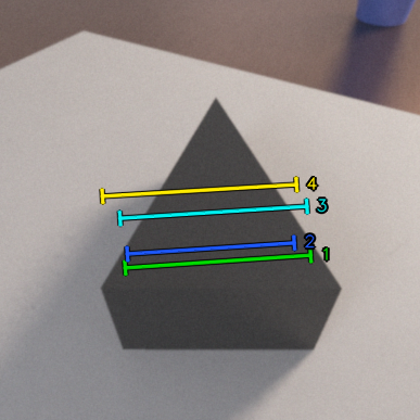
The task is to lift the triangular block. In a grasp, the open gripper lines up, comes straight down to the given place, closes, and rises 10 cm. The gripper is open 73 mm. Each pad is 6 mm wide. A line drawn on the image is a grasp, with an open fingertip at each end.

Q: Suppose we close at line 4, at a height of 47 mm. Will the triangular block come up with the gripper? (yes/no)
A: no
